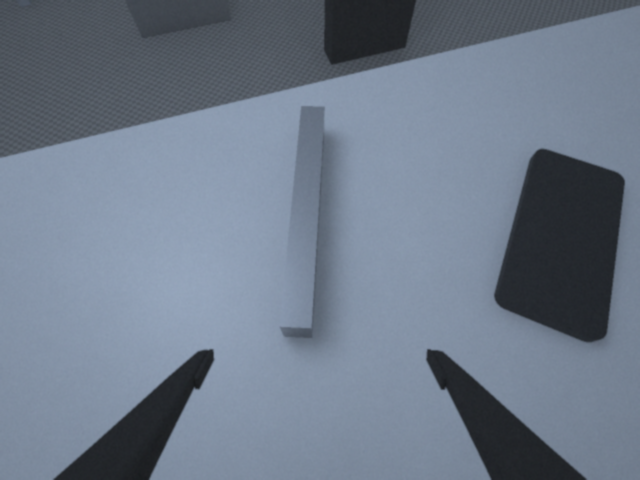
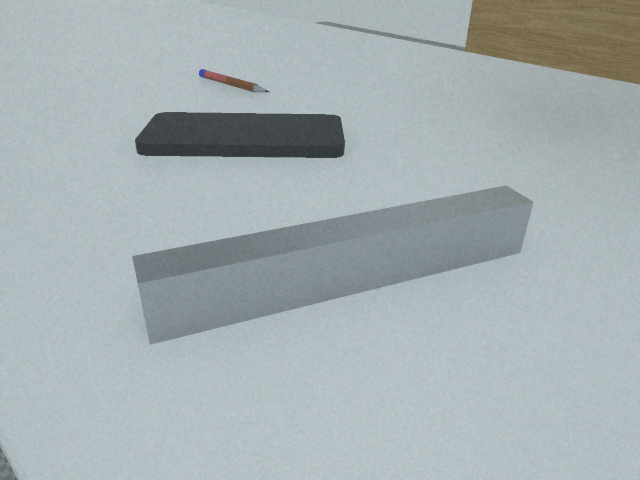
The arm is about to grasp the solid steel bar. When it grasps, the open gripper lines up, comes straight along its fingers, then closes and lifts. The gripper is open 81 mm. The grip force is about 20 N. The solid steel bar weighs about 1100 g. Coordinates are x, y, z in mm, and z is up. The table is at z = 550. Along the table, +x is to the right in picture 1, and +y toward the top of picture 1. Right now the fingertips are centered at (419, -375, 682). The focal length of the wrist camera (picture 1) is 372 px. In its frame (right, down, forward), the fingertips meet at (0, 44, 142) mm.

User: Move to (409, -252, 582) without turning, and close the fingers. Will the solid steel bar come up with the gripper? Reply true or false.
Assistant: false

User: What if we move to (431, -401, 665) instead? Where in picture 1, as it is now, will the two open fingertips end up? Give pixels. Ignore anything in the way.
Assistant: (245, 430) and (452, 430)

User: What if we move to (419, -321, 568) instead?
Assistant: (264, 303) and (376, 303)

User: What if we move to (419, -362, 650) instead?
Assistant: (235, 337) and (405, 337)

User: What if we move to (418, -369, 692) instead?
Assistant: (205, 332) and (426, 332)

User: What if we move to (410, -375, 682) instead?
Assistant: (189, 354) and (401, 354)

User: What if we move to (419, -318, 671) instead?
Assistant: (235, 234) and (405, 234)

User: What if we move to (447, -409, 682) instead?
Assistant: (282, 458) and (520, 458)
